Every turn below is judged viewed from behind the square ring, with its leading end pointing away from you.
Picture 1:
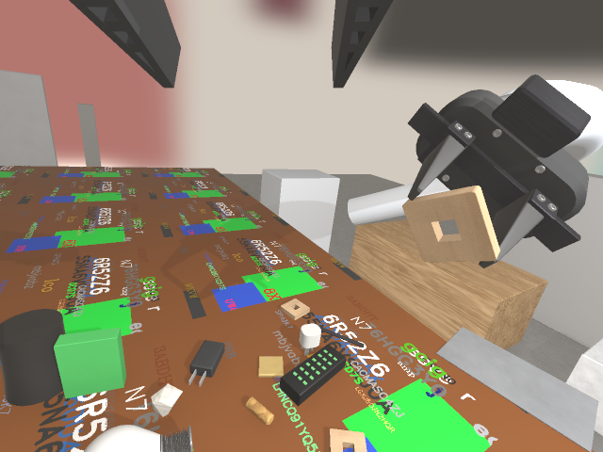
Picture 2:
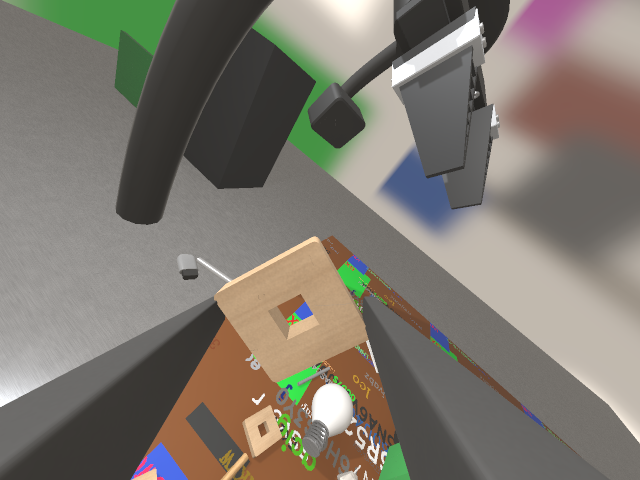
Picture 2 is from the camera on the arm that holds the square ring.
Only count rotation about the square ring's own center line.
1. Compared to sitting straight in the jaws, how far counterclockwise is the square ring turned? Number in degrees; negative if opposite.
+28.9

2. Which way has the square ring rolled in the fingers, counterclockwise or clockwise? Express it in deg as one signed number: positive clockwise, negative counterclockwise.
-28.9

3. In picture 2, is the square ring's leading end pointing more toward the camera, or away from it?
Away
